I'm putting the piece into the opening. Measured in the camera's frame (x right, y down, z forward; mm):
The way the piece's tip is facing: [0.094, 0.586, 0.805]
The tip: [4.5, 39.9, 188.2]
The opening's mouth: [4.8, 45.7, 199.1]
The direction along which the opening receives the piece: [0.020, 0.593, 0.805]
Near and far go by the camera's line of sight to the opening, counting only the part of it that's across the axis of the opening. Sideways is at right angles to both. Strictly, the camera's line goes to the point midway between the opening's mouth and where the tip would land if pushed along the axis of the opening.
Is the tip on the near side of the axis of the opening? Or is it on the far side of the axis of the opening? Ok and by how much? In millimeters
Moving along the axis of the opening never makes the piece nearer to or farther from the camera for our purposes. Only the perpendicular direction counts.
2 mm to the near side
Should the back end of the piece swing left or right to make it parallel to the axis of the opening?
Right
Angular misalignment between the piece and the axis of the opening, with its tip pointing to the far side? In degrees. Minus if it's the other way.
0
